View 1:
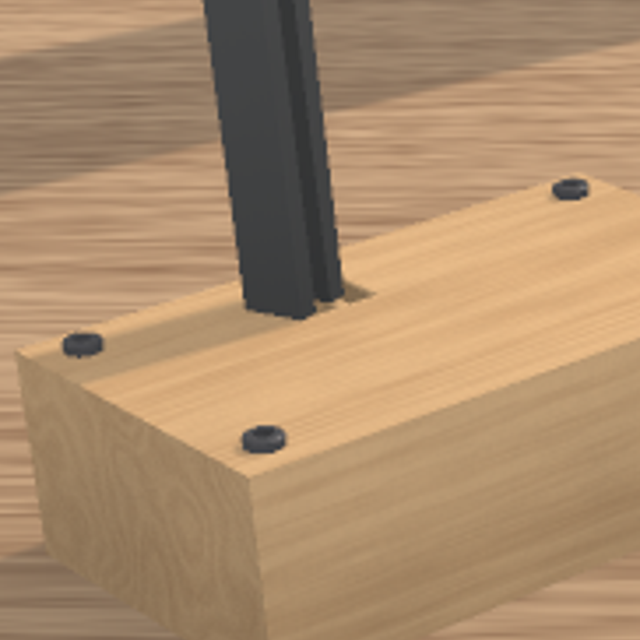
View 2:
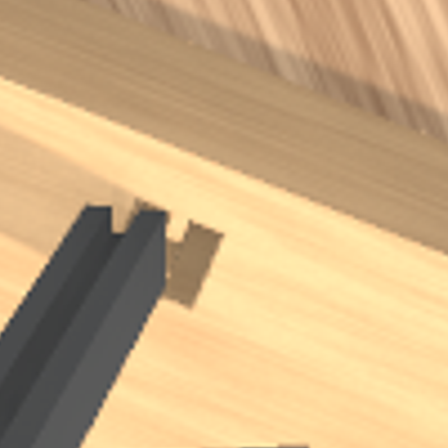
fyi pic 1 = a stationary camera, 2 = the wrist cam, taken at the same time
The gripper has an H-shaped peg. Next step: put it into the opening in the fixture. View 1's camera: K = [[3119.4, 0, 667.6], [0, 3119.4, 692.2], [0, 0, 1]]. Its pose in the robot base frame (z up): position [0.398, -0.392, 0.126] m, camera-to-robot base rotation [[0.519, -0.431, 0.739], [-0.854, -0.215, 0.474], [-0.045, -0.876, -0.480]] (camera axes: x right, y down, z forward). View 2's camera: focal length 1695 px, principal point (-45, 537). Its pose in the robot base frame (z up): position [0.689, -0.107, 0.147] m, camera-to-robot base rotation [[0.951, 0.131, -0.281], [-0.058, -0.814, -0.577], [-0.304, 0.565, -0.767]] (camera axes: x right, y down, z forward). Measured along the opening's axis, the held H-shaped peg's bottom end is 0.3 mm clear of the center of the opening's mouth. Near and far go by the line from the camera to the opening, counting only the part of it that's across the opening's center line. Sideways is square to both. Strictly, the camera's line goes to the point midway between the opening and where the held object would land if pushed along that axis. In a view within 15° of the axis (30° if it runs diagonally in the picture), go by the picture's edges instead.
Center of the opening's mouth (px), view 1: (321, 294)
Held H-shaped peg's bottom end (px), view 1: (294, 302)
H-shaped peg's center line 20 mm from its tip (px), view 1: (273, 133)
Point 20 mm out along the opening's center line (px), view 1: (303, 124)
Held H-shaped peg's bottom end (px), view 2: (126, 245)
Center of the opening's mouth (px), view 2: (164, 256)
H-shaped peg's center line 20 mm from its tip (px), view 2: (68, 343)
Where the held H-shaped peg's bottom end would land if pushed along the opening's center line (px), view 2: (126, 244)
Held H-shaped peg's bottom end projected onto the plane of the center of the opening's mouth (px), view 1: (295, 304)
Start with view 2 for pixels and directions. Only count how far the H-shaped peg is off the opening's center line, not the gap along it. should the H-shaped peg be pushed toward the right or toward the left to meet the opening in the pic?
toward the right
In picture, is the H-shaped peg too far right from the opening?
No
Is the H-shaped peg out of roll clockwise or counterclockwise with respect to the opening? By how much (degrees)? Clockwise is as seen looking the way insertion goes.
19° counterclockwise
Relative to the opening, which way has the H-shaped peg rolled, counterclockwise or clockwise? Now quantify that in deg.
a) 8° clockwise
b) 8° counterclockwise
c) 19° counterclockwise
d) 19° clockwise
c
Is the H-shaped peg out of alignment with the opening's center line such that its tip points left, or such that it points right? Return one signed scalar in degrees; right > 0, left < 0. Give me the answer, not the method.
+1
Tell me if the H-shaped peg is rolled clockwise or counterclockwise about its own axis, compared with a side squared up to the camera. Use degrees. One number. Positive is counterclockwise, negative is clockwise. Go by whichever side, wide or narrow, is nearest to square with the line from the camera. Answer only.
+28
